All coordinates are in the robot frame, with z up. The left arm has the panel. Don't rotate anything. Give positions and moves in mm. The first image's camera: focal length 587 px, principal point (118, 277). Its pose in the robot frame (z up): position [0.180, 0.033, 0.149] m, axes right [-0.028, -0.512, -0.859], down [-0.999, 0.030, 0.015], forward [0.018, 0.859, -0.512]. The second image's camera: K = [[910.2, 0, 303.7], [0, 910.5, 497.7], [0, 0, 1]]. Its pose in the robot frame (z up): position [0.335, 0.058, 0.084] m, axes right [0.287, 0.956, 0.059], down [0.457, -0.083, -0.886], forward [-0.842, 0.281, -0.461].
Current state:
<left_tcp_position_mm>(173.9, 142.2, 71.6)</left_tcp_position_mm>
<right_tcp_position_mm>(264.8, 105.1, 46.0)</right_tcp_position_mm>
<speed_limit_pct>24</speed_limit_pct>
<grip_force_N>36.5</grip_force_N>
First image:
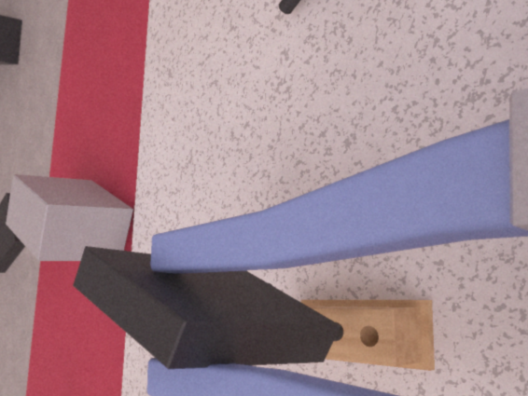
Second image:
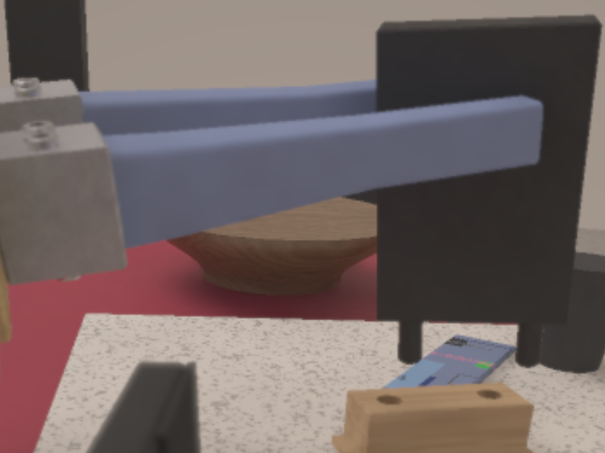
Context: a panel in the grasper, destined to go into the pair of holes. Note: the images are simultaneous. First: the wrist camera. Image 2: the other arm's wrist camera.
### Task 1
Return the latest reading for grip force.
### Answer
36.5 N
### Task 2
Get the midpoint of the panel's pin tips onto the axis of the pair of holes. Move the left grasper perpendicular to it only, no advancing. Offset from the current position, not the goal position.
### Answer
(-7.0, -1.6, 0.0)
